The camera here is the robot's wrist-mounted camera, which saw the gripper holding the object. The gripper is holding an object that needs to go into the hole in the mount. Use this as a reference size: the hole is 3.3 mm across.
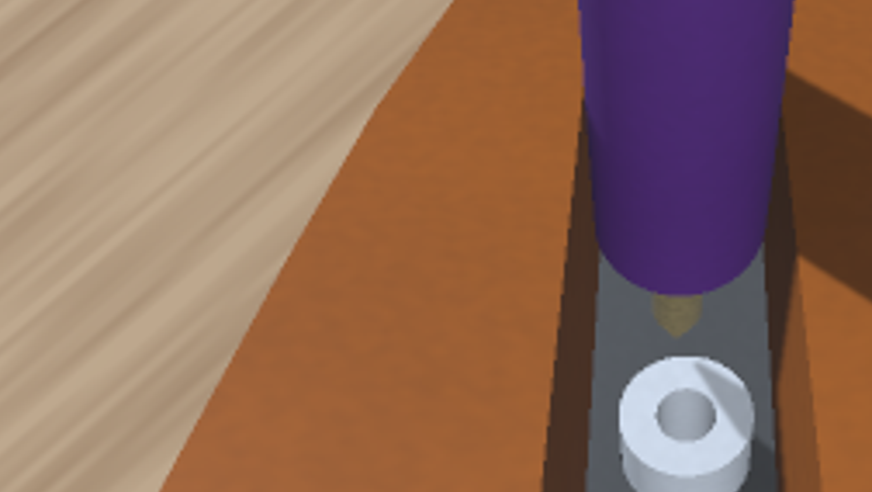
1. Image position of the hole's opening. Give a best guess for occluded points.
x=686, y=415
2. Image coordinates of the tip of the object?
x=676, y=335
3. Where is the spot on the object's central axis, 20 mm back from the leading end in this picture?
x=681, y=174
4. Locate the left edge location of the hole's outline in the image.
x=656, y=415
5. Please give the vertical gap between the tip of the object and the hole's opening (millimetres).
1
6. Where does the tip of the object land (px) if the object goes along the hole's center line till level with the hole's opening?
x=676, y=345
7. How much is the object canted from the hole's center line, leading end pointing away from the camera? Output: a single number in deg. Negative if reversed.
+3
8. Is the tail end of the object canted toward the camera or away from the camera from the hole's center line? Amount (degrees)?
3° toward
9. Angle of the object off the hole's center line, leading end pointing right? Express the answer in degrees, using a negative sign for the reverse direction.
-1
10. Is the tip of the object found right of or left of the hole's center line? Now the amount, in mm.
1 mm left
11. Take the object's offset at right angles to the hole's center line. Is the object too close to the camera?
No.
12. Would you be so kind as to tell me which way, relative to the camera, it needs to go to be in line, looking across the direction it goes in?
Toward the camera
